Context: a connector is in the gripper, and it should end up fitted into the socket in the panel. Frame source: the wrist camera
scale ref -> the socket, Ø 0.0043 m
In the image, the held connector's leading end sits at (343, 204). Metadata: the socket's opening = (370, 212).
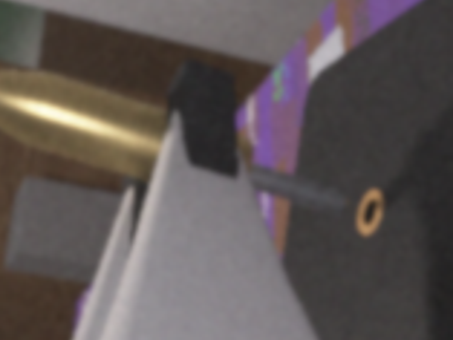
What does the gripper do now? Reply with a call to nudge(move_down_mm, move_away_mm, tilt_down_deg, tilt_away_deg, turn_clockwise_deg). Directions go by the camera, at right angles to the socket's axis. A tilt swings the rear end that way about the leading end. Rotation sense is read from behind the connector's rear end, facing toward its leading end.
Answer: nudge(-0.1, 0.0, 0, 0, 0)
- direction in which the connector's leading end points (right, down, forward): [0.92, 0.32, 0.24]
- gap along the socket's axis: 4.8 mm
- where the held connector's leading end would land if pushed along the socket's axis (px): (369, 212)
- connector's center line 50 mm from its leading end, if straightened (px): (37, 107)
